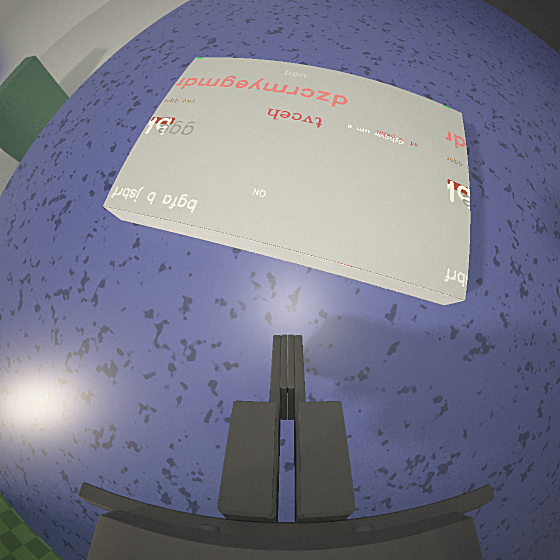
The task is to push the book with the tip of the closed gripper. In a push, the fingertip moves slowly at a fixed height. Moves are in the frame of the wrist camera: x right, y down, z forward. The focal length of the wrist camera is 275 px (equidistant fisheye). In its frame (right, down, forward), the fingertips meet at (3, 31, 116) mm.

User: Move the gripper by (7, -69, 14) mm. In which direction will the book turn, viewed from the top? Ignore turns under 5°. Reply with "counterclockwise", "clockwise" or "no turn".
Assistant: no turn

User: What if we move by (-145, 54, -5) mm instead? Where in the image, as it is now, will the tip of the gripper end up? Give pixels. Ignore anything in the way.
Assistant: (49, 419)

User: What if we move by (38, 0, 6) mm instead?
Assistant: (368, 347)
